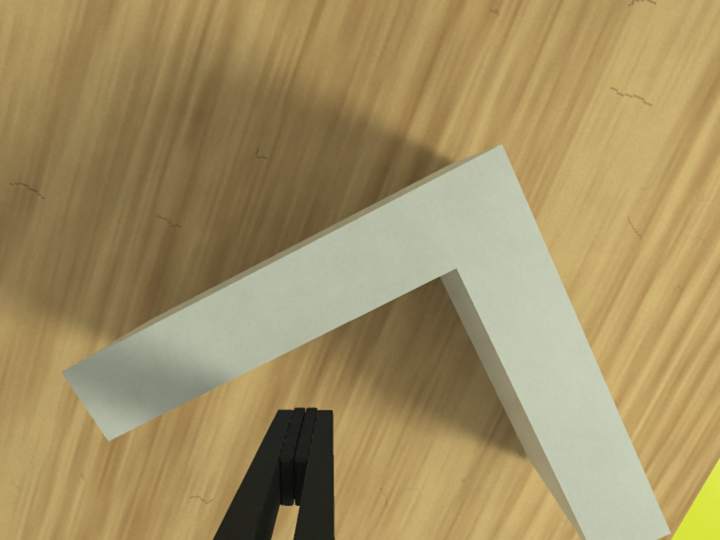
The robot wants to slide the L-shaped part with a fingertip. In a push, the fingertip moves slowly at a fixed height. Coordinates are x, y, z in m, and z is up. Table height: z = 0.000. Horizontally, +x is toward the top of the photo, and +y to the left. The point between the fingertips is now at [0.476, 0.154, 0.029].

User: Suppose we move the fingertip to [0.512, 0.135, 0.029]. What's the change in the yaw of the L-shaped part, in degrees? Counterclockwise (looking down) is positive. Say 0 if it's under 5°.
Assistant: -17

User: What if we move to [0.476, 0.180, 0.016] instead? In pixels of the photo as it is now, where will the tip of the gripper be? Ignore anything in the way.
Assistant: [202, 397]
